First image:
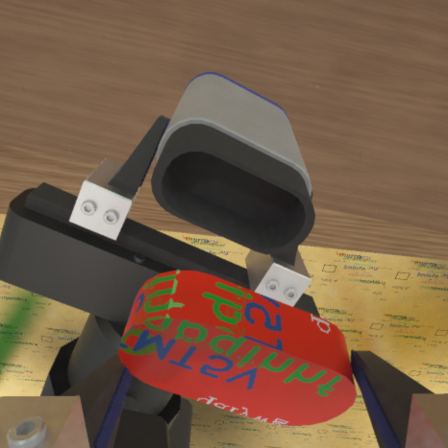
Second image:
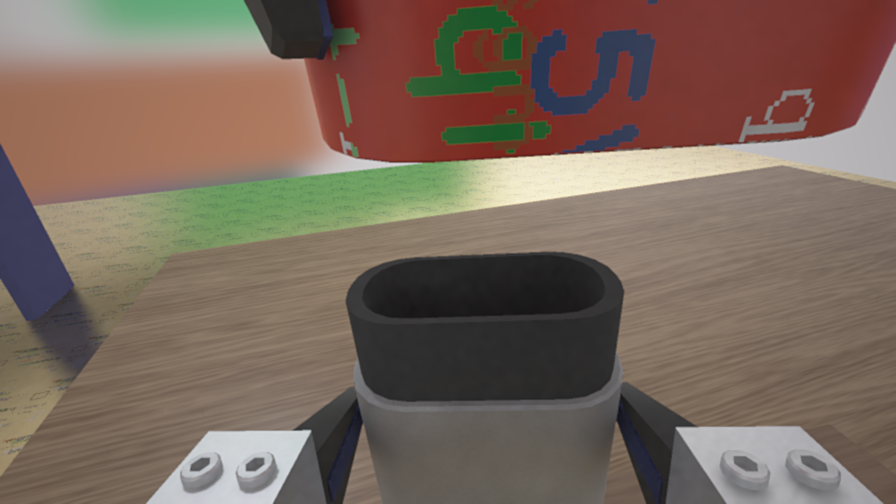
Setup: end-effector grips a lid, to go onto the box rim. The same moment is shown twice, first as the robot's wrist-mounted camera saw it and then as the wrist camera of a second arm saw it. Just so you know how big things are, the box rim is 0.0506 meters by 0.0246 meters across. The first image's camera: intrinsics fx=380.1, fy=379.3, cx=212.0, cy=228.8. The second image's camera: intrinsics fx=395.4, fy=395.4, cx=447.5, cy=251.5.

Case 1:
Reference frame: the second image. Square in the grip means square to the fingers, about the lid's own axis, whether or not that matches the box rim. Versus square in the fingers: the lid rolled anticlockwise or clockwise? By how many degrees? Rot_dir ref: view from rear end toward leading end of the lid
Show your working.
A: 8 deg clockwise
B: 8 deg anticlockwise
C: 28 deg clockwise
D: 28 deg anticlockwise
Across its leading end, its midline runs from [331, 129] to [814, 97]
Square in the fingers, that would run from [327, 164] to [718, 80]
So it's rolled about 28° clockwise
Final answer: C
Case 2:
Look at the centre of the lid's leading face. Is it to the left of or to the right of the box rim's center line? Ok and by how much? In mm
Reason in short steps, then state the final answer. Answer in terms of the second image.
Leading end at [564, 113], box rim at [480, 283]
Gap along the axis ≈ 31.5 mm
Pushed straight on, it lands at [553, 333]
Its miss has a component of 71.9 px to the right
Scale that way ≈ 5.98 px/mm
Offset = 71.9 / 5.98 = 12.0 mm
Final answer: right, 12.0 mm
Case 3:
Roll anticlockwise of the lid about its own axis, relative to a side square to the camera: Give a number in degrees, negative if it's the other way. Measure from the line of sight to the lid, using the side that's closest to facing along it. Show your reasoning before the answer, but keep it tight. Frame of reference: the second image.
Across its leading end, its midline runs from [331, 129] to [814, 97]
Square to the camera, that would run from [350, 115] to [856, 110]
So it's rolled about 14° anticlockwise
Final answer: 14
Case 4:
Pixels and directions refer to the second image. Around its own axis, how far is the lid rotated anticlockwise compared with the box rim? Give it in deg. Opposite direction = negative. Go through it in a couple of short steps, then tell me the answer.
Across its leading end, its midline runs from [331, 129] to [814, 97]
Matched to the box rim, that would run from [332, 127] to [817, 98]
So it's rolled about 1° anticlockwise
Final answer: 1
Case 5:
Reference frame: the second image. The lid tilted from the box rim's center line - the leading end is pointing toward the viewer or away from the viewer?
away
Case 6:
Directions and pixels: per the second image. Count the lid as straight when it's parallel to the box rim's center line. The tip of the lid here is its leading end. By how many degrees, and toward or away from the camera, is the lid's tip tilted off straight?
6 degrees, away from the camera.
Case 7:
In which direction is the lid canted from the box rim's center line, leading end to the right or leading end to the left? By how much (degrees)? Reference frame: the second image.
left, 1 deg
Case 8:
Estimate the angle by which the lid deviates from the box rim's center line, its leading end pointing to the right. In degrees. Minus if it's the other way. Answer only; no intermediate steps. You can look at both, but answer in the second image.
-1
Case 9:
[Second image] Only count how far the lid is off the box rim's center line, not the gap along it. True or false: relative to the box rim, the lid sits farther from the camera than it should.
False
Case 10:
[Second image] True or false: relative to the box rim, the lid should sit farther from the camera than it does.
True
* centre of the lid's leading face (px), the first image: [240, 329]
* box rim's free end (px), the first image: [234, 203]
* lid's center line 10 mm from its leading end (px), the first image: [239, 365]
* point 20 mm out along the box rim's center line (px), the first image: [233, 242]
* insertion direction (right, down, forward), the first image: [0.06, -0.55, 0.84]
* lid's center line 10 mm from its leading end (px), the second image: [572, 13]
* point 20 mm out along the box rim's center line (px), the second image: [475, 179]
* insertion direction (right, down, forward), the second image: [0.07, 0.90, 0.43]
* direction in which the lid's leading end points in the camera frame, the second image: [0.07, 0.85, 0.53]
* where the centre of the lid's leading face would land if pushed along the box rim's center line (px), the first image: [240, 255]
